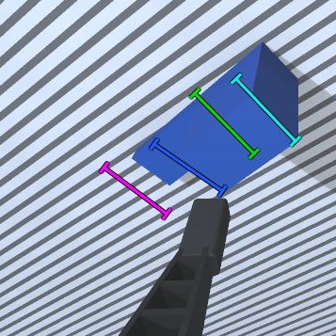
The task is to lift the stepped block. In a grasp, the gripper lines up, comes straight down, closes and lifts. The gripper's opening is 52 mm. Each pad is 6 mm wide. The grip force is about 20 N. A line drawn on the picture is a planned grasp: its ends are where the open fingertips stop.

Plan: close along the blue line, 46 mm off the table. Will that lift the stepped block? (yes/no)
no
